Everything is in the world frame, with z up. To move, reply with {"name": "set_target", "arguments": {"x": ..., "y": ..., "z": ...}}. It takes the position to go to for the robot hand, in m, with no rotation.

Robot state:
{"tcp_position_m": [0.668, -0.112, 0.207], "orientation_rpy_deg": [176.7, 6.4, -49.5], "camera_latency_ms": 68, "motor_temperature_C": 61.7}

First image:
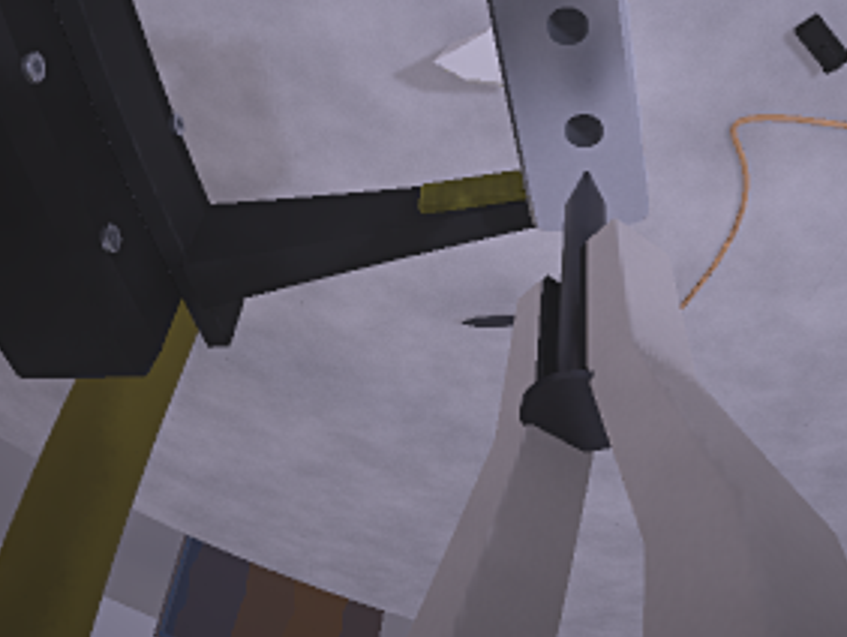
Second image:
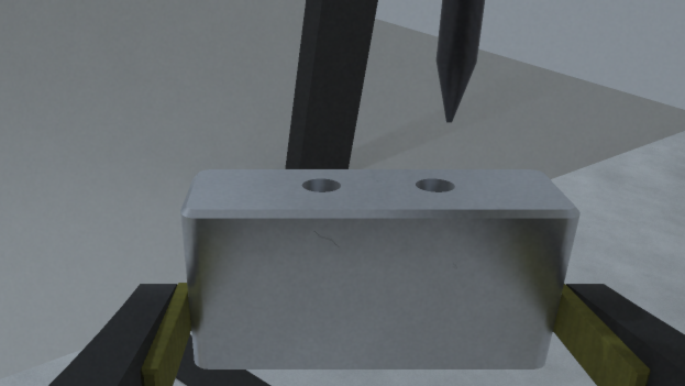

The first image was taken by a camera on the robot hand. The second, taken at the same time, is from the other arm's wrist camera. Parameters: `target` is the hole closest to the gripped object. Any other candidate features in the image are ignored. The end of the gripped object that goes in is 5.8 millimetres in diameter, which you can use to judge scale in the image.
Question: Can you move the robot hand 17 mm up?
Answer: {"name": "set_target", "arguments": {"x": 0.668, "y": -0.112, "z": 0.224}}
